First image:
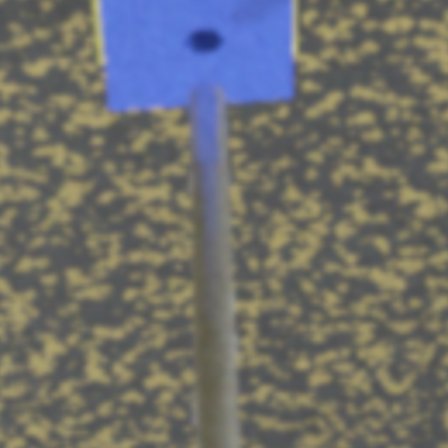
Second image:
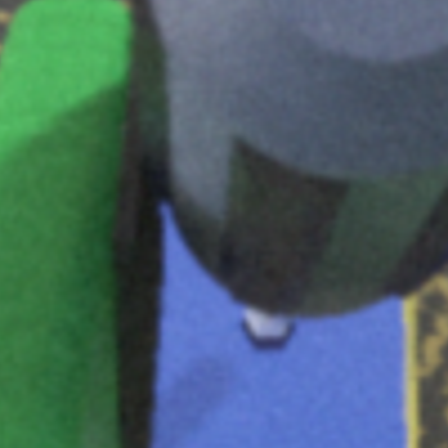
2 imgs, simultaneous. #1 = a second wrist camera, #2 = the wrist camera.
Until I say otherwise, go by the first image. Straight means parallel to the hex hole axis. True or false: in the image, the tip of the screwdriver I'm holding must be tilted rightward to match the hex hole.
False
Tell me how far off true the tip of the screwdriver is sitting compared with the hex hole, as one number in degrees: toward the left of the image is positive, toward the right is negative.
-2°
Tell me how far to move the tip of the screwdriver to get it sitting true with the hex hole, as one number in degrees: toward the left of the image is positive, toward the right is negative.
2°
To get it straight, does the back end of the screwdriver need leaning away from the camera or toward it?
Away from the camera
